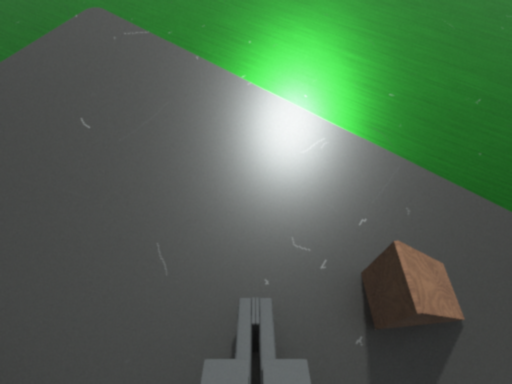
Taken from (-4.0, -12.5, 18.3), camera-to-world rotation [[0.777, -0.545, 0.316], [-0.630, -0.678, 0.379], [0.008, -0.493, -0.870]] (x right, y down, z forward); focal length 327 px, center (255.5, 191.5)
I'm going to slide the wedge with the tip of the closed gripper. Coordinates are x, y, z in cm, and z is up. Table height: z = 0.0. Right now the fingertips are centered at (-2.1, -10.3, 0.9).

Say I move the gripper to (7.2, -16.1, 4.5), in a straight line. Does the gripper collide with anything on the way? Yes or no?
Yes
